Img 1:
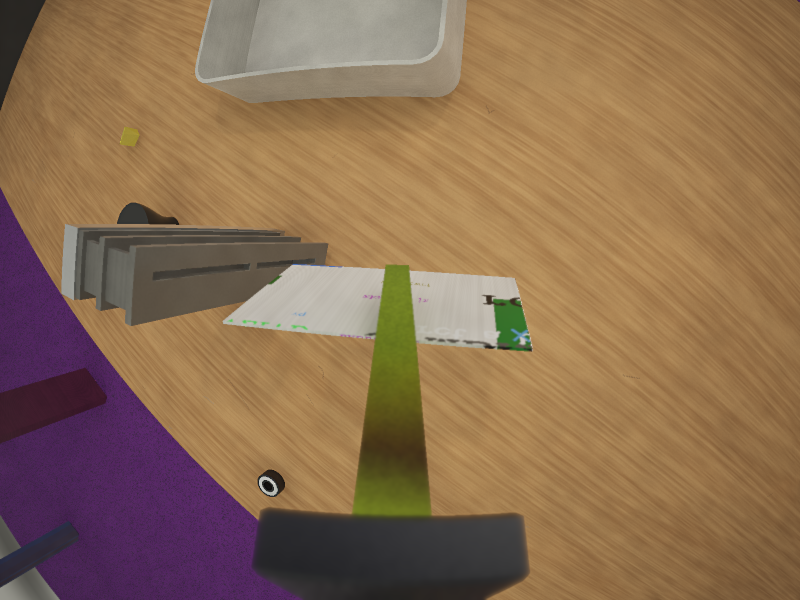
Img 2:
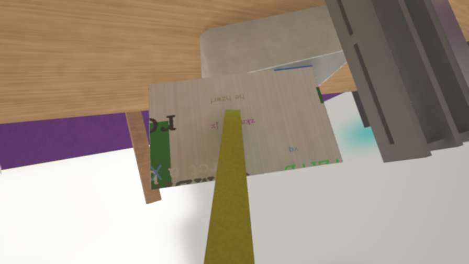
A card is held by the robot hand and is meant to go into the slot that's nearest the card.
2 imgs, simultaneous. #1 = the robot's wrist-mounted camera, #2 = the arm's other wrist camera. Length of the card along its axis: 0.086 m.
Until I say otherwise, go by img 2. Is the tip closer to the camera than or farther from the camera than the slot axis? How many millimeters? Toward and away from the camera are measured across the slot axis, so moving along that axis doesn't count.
closer, 0.3 mm
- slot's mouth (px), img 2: (372, 92)
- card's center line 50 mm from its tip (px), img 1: (407, 299)
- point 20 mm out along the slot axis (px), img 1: (247, 282)

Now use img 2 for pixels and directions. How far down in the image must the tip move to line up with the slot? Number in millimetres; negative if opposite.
-2.9

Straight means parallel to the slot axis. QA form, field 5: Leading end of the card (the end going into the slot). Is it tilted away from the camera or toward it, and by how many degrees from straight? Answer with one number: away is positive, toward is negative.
-10°
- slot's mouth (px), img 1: (207, 270)
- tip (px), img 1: (262, 289)
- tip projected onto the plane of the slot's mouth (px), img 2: (374, 97)

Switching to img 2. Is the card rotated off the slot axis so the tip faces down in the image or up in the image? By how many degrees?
down, 6°

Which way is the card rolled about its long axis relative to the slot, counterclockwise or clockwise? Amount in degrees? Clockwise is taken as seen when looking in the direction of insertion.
counterclockwise, 14°

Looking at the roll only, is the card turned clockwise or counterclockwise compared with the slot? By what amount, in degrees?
counterclockwise, 14°
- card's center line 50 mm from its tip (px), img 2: (225, 123)

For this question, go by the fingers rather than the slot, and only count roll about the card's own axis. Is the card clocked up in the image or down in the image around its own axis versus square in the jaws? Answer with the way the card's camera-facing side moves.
down
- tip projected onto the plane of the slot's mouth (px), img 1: (202, 271)
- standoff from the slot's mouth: 29.0 mm
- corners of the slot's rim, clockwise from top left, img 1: (153, 272), (250, 263), (249, 269), (152, 280)
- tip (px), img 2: (326, 109)

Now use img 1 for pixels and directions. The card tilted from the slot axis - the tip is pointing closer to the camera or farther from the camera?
closer

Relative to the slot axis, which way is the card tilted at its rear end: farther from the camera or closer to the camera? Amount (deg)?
farther, 5°
